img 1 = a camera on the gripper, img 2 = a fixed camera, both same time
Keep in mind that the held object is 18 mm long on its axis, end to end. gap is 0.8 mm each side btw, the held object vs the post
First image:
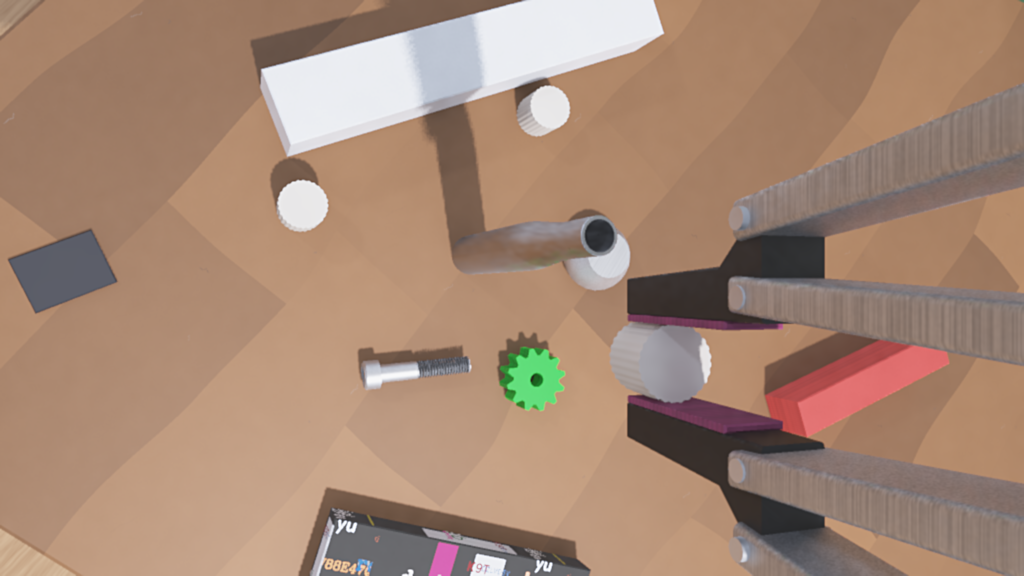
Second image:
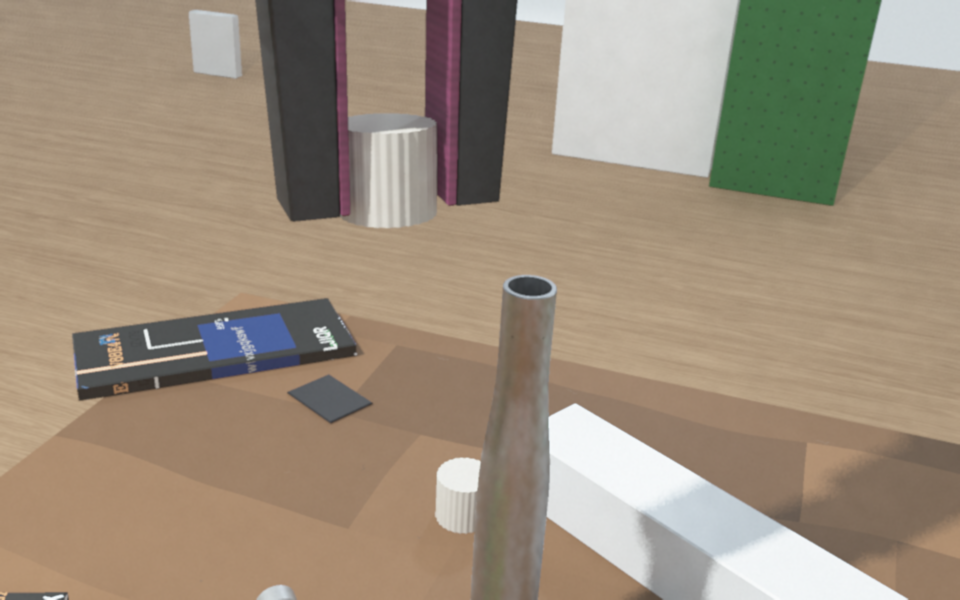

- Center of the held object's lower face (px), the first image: (643, 356)
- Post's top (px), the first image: (599, 235)
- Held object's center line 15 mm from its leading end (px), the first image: (669, 361)
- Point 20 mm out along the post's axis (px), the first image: (634, 230)
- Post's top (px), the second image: (530, 286)
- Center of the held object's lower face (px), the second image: (388, 213)
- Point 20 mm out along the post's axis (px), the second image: (537, 202)
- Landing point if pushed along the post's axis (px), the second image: (387, 309)
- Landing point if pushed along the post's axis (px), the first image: (605, 349)
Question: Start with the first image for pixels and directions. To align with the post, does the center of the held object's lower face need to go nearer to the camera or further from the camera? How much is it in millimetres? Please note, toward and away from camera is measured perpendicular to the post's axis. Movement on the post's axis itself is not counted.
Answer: Nearer, 2 mm
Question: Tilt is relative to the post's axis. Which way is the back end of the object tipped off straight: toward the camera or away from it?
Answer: The back end is tipped toward the camera.
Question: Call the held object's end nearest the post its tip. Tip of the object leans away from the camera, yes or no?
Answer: Yes
